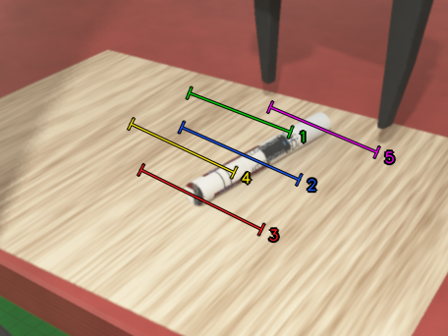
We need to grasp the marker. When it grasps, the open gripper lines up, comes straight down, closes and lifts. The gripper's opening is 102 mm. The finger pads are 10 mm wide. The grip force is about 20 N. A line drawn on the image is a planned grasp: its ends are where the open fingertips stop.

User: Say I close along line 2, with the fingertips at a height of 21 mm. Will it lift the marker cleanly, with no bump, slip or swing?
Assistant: No.
